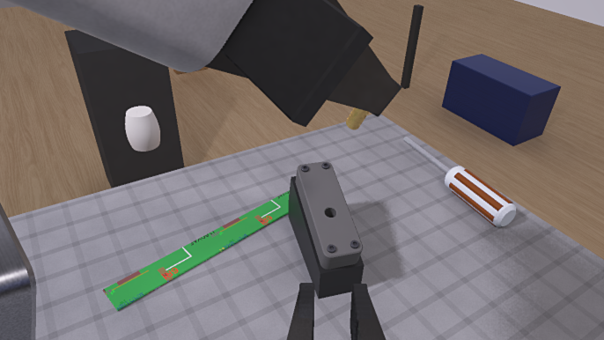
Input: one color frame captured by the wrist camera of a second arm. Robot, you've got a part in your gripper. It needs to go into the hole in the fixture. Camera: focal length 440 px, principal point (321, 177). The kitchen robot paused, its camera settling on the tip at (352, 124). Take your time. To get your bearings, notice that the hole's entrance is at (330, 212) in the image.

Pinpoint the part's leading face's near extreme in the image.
(351, 128)

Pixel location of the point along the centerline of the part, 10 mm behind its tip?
(359, 113)

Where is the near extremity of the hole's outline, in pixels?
(329, 217)

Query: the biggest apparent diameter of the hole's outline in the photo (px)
12 px

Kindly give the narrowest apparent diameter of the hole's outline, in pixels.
10 px

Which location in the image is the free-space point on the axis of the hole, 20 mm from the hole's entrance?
(335, 194)

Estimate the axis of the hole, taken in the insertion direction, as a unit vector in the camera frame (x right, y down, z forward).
[-0.12, 0.63, 0.76]

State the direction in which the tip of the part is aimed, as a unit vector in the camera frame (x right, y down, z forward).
[-0.28, 0.44, 0.85]

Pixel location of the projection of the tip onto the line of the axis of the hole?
(352, 124)

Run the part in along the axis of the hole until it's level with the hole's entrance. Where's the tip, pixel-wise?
(330, 212)

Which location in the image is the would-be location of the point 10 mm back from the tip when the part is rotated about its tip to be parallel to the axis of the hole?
(355, 110)

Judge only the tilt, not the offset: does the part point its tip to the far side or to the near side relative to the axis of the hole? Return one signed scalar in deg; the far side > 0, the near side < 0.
10

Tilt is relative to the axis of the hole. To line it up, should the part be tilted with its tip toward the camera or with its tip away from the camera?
Tilt it 10° with its tip toward the camera.

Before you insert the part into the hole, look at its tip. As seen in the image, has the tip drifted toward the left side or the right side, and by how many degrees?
The left side, 12 degrees

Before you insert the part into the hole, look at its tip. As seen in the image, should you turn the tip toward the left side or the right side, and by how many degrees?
The right side, 12 degrees
